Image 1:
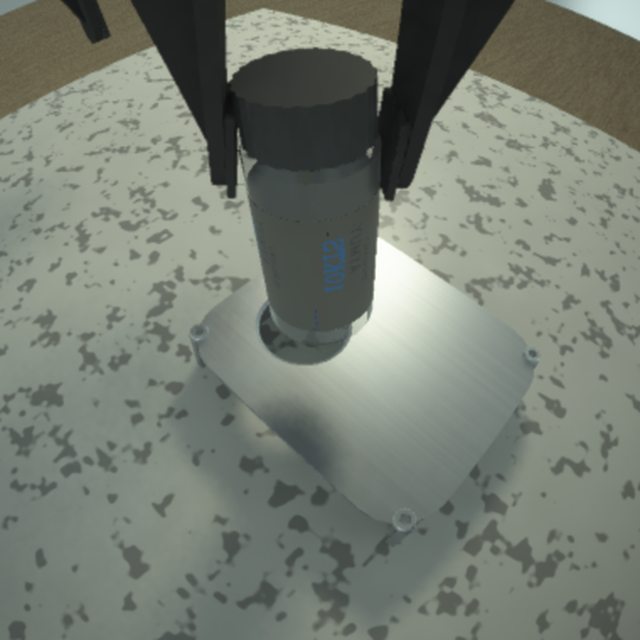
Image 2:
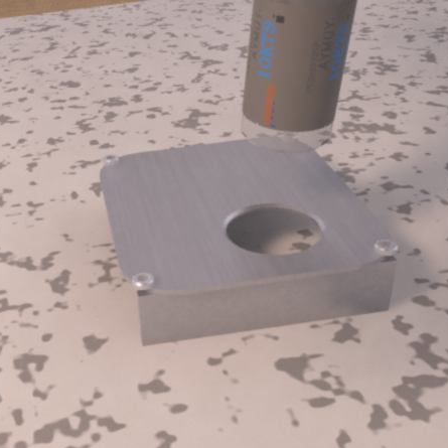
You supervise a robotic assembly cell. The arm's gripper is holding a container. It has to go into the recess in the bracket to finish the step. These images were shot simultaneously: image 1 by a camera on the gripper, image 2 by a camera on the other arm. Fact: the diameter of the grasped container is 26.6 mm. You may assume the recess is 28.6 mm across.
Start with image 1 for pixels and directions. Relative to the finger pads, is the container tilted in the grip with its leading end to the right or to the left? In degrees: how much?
right, 9 deg
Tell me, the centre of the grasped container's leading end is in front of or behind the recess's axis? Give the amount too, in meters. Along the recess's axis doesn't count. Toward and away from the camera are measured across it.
in front, 0.0119 m
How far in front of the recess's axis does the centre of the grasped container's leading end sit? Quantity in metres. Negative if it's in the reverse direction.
0.0119
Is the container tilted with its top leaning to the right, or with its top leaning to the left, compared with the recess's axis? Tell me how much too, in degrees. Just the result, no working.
left, 5 deg
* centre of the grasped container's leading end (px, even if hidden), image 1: (321, 306)
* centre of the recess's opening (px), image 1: (303, 324)
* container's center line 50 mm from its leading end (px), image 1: (309, 139)
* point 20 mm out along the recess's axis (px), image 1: (305, 282)
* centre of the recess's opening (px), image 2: (273, 227)
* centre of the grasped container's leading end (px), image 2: (284, 136)
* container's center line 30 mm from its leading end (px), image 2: (299, 35)
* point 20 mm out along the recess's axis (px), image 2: (276, 167)
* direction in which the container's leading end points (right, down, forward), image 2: [0.00, 0.80, 0.60]
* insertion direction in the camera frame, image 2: [0.08, 0.83, 0.55]
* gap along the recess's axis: 0.0243 m
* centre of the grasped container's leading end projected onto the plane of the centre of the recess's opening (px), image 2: (280, 207)
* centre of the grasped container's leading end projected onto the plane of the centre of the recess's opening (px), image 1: (316, 356)
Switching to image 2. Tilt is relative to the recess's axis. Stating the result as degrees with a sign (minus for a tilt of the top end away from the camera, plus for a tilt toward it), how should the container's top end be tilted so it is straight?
-2°
